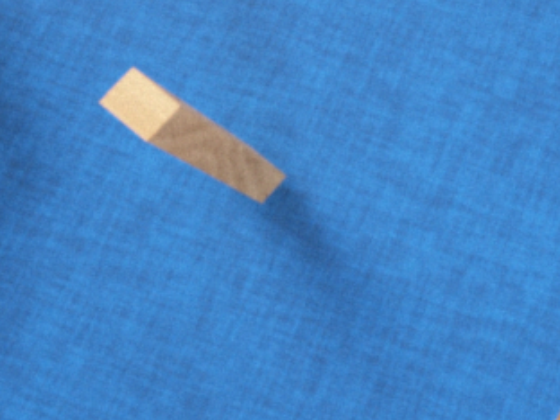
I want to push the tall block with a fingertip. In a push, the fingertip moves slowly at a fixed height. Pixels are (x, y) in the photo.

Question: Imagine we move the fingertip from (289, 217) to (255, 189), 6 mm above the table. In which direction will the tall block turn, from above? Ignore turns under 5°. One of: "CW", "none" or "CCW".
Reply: CW
